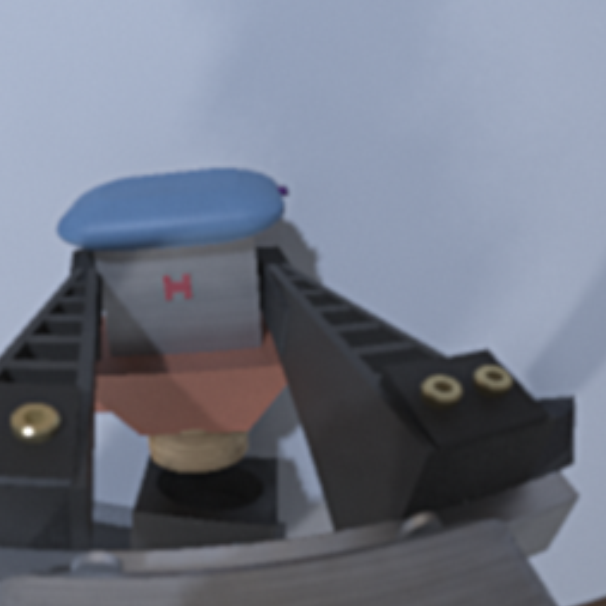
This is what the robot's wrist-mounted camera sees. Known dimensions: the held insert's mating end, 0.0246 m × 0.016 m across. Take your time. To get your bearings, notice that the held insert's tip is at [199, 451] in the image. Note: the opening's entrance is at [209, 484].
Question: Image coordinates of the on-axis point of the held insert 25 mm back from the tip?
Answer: [190, 371]

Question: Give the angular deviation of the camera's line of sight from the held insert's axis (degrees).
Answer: 50

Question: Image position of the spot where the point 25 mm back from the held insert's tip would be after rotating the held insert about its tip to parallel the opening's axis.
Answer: [207, 371]

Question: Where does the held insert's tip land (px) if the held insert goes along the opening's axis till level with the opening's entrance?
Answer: [195, 482]

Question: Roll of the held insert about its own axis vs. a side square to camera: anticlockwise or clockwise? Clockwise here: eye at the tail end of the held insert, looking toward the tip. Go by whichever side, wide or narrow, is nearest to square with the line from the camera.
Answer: Clockwise

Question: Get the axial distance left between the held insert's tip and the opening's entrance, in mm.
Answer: 11.1

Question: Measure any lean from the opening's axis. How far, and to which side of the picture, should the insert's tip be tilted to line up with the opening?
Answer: 9° to the left

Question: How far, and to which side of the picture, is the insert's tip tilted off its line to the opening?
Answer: 9° to the right

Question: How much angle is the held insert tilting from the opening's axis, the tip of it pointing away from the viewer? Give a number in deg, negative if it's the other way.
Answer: 0

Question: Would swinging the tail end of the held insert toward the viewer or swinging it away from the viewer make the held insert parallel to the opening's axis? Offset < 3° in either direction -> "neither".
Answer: neither

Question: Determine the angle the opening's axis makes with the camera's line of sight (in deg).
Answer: 46

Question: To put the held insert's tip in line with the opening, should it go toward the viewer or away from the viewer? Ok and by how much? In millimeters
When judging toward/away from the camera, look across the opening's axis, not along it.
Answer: 0.5 mm toward

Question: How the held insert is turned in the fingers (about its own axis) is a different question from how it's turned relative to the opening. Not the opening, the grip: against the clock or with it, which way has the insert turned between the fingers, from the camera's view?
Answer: with

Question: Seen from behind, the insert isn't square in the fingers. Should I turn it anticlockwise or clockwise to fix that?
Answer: anticlockwise
